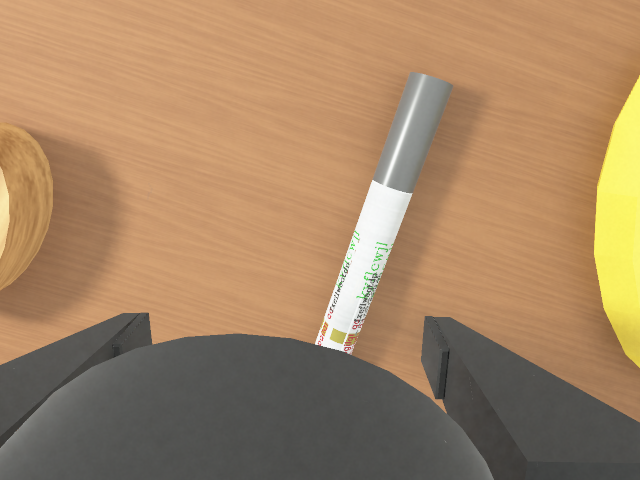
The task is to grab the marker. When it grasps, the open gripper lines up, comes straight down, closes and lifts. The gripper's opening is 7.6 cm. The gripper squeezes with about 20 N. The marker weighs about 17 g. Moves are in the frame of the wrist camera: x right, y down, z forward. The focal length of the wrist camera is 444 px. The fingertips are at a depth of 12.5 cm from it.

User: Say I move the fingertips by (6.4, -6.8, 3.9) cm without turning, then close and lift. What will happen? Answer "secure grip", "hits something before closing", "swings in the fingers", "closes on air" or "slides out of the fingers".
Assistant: secure grip

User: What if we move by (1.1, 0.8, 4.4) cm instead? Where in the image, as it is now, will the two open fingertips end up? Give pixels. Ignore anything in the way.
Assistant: (223, 330) and (423, 333)

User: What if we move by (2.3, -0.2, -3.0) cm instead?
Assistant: (204, 357) and (560, 361)

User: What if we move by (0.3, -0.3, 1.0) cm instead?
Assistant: (175, 318) and (426, 321)
